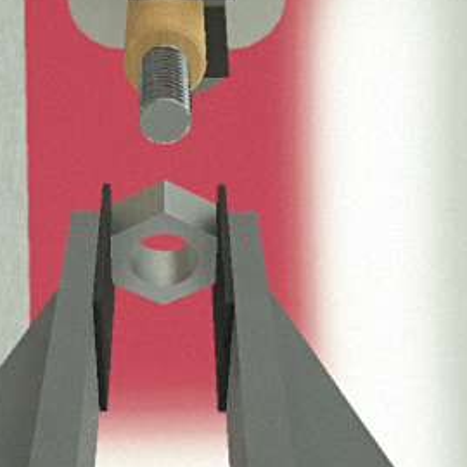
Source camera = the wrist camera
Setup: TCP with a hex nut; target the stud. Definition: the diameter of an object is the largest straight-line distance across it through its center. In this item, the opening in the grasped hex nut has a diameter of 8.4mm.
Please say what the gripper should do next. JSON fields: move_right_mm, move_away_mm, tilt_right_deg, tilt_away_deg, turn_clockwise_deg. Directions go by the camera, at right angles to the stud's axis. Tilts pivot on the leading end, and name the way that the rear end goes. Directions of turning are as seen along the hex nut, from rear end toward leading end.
{"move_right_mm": 0.0, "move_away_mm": 0.0, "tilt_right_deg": 0, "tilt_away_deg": 0, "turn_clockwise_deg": 0}
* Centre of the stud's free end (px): (164, 121)
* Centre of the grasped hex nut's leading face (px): (163, 225)
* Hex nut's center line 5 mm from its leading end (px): (163, 251)
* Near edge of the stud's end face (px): (164, 99)
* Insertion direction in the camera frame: [0.01, -0.68, 0.74]
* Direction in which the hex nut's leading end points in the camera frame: [0.01, -0.68, 0.74]
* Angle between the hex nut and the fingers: 0 deg
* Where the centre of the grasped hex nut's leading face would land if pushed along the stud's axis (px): (164, 121)
